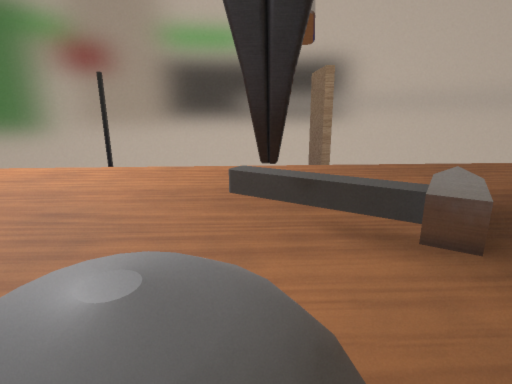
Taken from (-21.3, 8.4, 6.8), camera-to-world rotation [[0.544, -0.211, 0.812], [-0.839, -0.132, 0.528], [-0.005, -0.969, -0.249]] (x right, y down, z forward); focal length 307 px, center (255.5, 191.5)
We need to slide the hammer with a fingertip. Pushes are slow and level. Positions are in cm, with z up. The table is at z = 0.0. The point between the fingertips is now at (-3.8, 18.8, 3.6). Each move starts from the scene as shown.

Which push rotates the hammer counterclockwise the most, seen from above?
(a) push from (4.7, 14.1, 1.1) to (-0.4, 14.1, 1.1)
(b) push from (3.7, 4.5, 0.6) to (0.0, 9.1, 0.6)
(a)

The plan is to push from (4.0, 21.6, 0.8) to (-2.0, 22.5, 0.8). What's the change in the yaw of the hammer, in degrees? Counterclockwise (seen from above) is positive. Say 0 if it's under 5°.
17

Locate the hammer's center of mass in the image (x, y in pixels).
(439, 201)

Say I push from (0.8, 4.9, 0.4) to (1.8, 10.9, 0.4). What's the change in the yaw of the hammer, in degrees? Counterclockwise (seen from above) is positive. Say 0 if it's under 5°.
24

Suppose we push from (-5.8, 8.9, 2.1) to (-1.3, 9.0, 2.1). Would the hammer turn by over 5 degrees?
No

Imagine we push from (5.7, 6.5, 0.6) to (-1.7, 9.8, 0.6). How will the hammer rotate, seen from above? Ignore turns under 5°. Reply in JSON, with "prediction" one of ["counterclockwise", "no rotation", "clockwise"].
{"prediction": "counterclockwise"}

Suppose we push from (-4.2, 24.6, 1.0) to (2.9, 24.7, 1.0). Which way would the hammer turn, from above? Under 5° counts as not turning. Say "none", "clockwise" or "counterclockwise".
clockwise

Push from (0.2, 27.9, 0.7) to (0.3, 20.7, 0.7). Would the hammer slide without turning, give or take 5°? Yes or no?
Yes

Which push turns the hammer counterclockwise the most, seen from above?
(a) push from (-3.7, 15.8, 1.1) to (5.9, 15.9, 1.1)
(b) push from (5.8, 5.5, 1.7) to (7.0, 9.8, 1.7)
(b)
